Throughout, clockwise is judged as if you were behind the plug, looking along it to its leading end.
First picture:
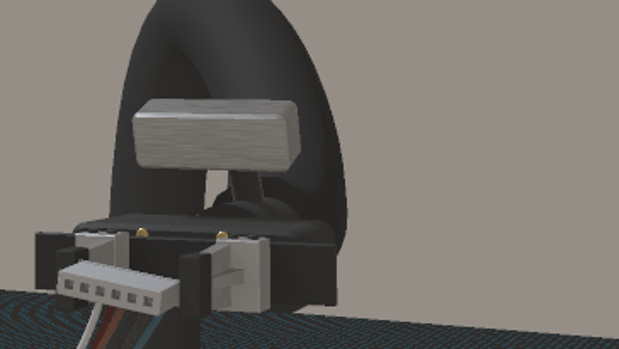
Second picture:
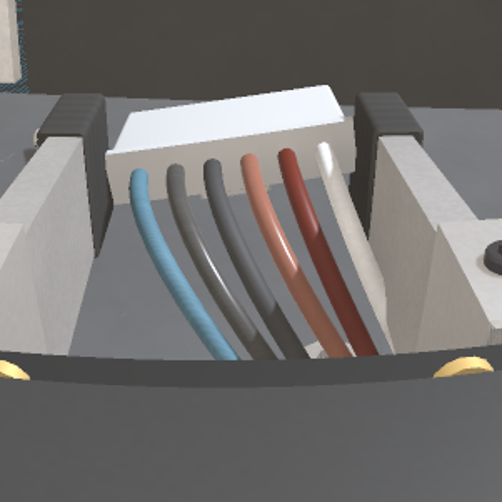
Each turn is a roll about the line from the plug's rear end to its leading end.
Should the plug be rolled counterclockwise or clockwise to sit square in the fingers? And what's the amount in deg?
Clockwise, 8°

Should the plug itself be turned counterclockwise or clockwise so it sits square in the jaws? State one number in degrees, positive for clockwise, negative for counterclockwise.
8

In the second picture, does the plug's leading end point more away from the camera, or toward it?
Away

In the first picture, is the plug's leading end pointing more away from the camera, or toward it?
Toward
